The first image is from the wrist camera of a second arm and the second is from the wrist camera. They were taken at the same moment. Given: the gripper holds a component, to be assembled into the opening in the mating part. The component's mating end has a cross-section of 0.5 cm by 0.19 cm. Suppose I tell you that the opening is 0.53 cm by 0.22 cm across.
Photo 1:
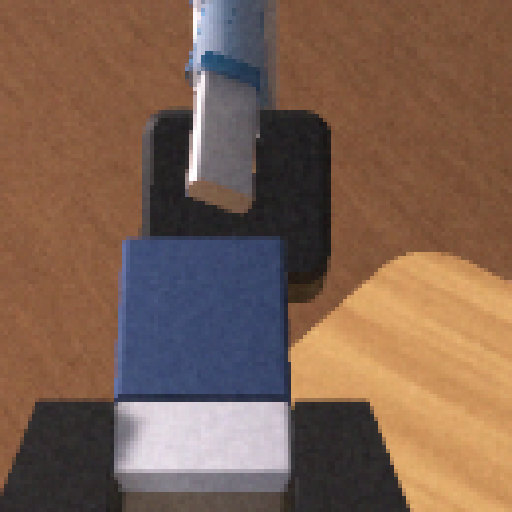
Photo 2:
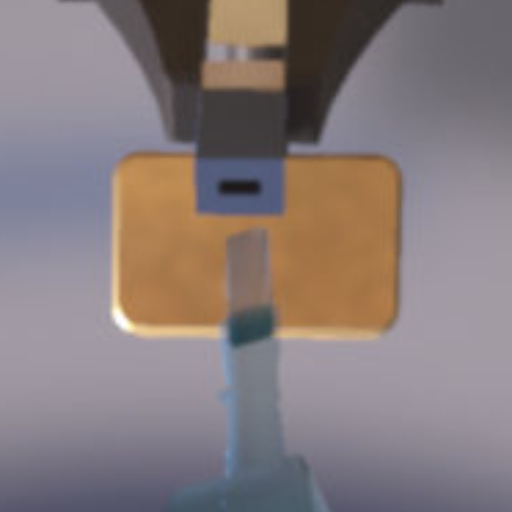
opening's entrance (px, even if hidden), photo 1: (203, 283)
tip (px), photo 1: (219, 196)
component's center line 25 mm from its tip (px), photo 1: (232, 25)
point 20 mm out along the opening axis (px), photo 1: (204, 122)
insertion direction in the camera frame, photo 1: [0.00, 0.65, -0.76]
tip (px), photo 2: (246, 237)
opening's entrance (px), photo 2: (239, 187)
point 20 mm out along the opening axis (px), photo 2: (235, 288)
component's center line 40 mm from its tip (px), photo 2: (256, 477)
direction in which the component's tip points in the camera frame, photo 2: [-0.02, -0.73, 0.68]
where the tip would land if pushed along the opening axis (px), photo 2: (248, 174)
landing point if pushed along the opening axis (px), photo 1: (220, 305)

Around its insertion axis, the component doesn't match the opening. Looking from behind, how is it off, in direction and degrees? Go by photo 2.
Counter-clockwise by 21°

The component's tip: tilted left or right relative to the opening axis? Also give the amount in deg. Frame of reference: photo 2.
left, 3°

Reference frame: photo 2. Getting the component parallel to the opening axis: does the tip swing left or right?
right

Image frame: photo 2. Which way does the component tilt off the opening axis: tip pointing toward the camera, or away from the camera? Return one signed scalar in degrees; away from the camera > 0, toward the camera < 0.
1

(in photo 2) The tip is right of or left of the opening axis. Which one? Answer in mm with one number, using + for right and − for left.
1.1

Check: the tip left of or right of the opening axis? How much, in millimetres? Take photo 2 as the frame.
right, 1.1 mm

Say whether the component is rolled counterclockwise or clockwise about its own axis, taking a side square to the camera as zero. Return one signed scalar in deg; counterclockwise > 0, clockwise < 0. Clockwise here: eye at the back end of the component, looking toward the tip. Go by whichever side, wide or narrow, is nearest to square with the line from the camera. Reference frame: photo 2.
19

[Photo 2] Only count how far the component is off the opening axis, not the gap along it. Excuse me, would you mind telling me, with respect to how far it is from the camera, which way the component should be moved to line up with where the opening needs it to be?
Farther from the camera

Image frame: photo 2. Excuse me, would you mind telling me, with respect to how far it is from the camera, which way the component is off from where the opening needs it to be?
Too near the camera

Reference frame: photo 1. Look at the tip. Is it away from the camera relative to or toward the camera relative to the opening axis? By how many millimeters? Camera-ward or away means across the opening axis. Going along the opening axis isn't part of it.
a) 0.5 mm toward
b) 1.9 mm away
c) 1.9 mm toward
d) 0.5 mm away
b

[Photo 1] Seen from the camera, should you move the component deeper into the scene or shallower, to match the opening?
Shallower

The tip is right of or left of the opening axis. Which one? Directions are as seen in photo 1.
right

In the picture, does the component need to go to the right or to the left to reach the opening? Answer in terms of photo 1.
It needs to go to the left.
